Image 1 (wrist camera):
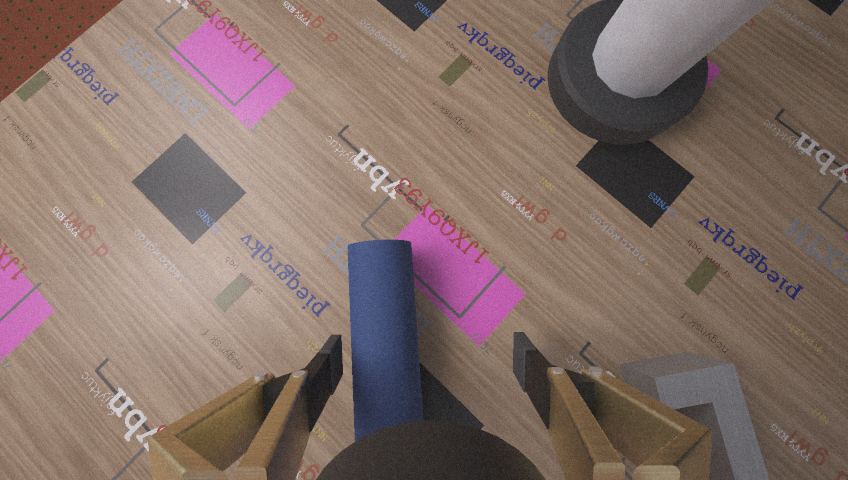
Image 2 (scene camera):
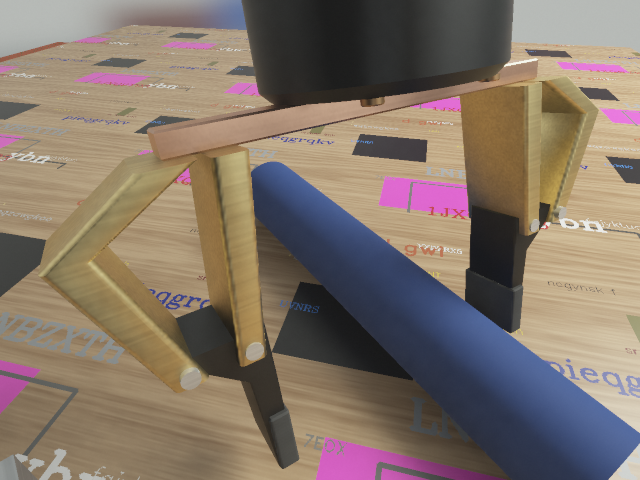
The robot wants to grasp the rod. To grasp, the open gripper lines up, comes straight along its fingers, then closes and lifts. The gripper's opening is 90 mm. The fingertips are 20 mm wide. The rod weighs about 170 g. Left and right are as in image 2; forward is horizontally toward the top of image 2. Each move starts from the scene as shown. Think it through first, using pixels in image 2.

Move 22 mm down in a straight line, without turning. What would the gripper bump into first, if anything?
Path of the gripper's tip: (398, 369) to (391, 404)
Height above the table: 17 mm to -5 mm
After 15 mm, a finger hits the table at (271, 434).
Answer: The table

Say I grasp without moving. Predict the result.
Open fingertips: (284, 433) and (486, 320)
Their height above the table: 17 mm
Way in: clear.
The fingers overlap it by 21 mm from their tips.
Width at the pads: 34 mm
Once gripped, the pads press on it head-on.
Weight: about 170 g
Center of mass: (373, 281)
The pads can hold that.
Answer: It's held firmly, and lifts cleanly.
